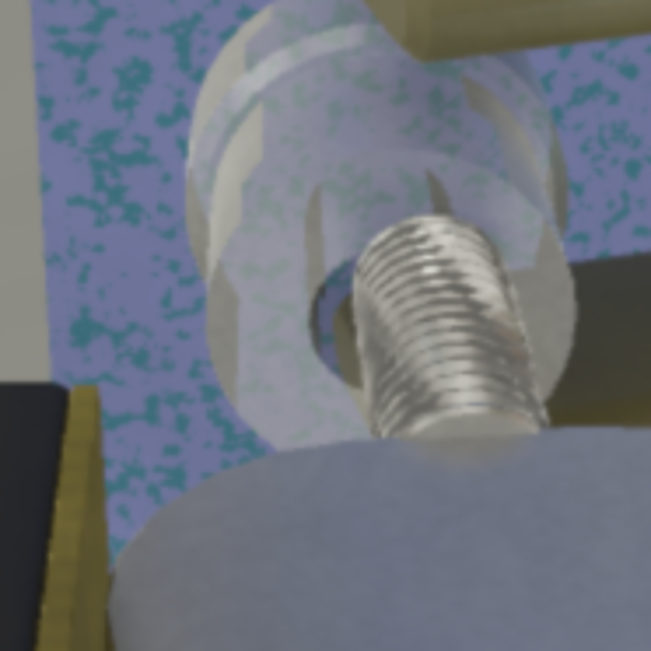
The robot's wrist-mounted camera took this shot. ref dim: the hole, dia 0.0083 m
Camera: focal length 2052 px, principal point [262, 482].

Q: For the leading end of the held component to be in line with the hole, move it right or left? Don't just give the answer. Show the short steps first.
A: Tip at [429, 281], hole at [390, 322]
Gap along the axis ≈ 0.4 mm
Pushed straight in, it lands at [428, 277]
Its miss has a component of 44.3 px right
Scale that way ≈ 19.83 px/mm
Offset = 44.3 / 19.83 = 2.2 mm
=> Left

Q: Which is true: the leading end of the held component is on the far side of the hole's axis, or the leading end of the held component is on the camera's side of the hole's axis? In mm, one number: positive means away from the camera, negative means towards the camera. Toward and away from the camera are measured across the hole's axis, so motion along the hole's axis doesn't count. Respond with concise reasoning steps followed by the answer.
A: Tip at [429, 281], hole at [390, 322]
Gap along the axis ≈ 0.4 mm
Pushed straight in, it lands at [428, 277]
Its miss has a component of 38.8 px towards the camera
Scale that way ≈ 17.76 px/mm
Offset = 38.8 / 17.76 = 2.2 mm
=> -2.2

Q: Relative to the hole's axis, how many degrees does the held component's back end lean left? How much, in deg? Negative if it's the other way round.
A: -1

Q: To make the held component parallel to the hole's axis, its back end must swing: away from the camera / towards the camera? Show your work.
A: If it were straight, the held component would be seen about 26° from end-on
It's seen about 30° from end-on
Its back end leans 30 - 26 = 4° away from the camera, so its tip points towards the camera
=> Towards

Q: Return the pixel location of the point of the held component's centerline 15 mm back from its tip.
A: [462, 447]

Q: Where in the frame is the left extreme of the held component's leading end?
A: [353, 293]

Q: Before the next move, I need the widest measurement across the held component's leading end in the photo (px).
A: 153

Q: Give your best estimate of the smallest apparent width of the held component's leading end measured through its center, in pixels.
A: 132

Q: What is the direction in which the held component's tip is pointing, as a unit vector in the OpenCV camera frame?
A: [-0.03, -0.57, 0.82]
